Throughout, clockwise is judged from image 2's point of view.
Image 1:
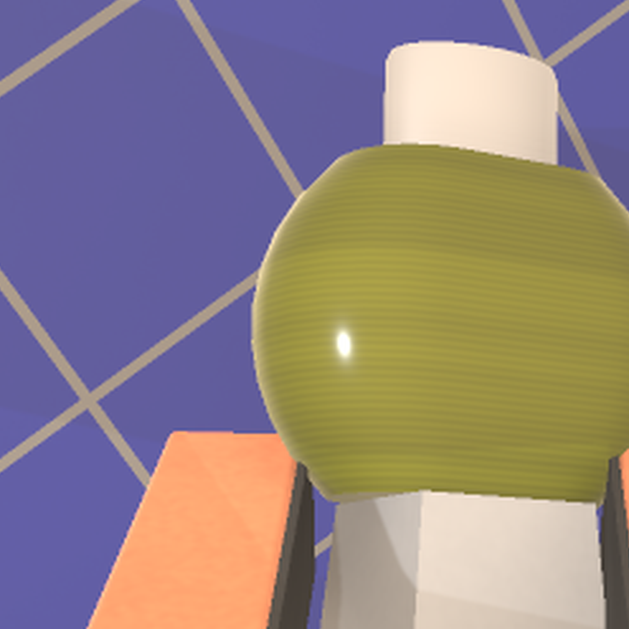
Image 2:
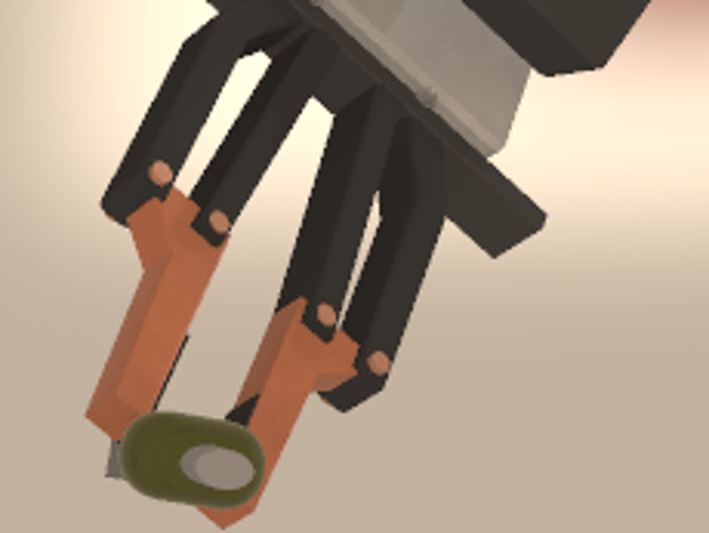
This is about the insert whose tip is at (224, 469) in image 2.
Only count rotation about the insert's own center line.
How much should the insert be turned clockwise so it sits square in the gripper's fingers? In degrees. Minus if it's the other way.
29
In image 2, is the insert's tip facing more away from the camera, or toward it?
Toward
